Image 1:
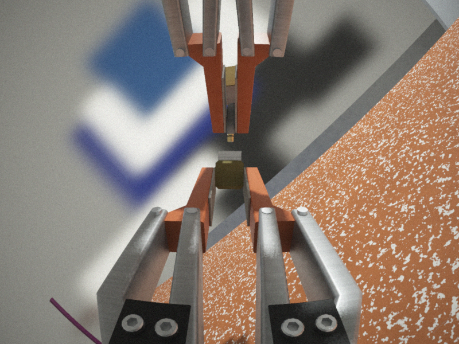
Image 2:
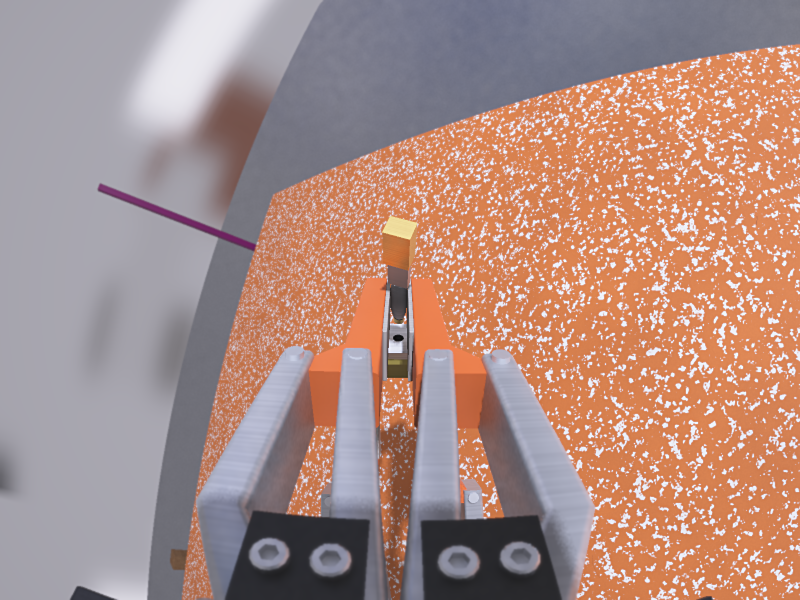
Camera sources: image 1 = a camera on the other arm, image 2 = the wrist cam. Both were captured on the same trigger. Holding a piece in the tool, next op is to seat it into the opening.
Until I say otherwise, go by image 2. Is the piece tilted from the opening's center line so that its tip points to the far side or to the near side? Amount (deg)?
1° to the far side
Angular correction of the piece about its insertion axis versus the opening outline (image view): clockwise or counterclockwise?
counterclockwise
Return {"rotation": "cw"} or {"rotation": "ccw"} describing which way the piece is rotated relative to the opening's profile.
{"rotation": "cw"}
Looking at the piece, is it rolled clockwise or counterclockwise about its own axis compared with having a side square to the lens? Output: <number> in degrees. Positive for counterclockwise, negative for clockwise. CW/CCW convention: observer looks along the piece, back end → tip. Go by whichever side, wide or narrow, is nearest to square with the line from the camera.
-18
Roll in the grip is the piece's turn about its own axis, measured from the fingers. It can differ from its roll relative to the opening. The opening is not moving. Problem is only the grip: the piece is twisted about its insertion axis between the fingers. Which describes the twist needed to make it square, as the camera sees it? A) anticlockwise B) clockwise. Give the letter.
A
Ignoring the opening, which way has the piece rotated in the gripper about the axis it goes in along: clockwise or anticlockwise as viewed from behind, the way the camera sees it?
clockwise
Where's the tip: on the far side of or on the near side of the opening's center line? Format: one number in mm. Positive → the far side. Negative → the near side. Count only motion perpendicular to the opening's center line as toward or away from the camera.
3.6
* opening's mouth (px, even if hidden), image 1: (230,152)
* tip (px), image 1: (230,141)
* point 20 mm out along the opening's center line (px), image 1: (230,122)
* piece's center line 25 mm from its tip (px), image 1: (231,105)
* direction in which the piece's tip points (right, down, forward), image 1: [-0.02, 1.00, -0.03]
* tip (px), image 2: (398,320)
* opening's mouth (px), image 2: (398,338)
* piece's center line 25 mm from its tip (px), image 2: (399,284)
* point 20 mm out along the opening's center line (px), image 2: (398,312)
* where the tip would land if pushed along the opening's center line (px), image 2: (398,330)
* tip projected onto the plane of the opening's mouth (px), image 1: (230,152)
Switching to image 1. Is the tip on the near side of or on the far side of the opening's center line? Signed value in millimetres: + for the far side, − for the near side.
3.6
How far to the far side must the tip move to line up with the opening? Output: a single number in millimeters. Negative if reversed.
-3.6
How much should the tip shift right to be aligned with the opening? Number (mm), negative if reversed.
-0.1
